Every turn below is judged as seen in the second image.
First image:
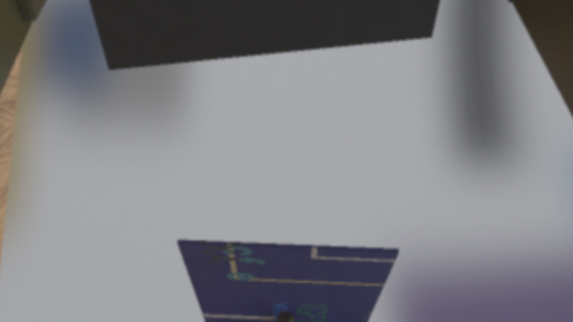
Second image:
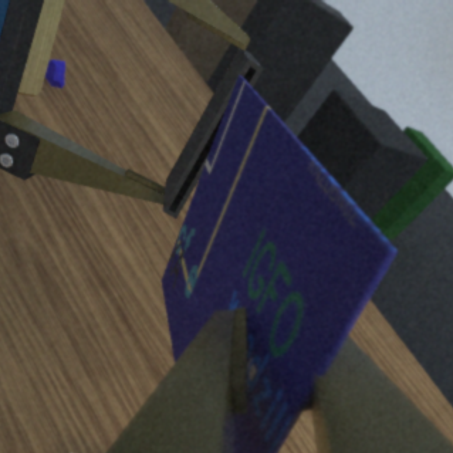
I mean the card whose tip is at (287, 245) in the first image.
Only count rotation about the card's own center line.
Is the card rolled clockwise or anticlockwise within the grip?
clockwise
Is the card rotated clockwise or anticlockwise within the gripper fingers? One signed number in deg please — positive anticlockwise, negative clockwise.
-27
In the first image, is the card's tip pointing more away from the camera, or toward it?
toward
